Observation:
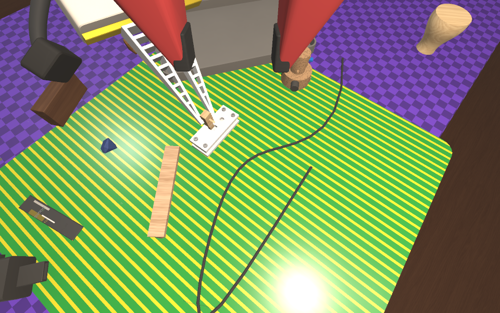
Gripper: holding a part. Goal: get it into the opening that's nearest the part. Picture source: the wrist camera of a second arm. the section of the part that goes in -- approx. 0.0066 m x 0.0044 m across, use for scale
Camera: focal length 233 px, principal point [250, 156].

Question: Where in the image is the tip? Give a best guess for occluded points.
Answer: [211, 127]
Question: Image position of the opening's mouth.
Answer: [214, 127]
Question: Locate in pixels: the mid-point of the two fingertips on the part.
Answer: [208, 120]
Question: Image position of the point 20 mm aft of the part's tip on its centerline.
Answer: [207, 119]
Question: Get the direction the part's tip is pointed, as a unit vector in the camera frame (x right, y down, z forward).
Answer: [0.05, 0.31, 0.95]
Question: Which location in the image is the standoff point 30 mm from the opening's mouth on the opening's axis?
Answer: [210, 113]
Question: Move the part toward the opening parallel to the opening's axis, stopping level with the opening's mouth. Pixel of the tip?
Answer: [212, 129]
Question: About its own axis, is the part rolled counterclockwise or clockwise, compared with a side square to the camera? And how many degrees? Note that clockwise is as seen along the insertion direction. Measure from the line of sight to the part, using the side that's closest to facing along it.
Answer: Unclear from this view: probably between 17° clockwise and 35° counterclockwise. I'd look again from closer, or from another side.
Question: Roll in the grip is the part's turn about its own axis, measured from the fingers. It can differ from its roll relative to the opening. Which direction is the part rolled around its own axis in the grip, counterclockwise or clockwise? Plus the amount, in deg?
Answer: Unclear from this view: somewhere between 6° counterclockwise and 57° counterclockwise. I'd look again from closer, or from another side.
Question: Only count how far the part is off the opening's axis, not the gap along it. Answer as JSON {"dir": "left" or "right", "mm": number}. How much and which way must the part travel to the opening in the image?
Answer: {"dir": "right", "mm": 3.2}
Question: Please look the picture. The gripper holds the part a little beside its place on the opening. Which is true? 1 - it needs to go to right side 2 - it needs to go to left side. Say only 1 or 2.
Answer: 1
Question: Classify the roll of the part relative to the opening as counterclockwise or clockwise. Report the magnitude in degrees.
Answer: Hard to tell from this view: probably between 36° clockwise and 16° counterclockwise. I'd look again from closer, or from another side.
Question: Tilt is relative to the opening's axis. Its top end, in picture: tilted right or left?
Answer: left
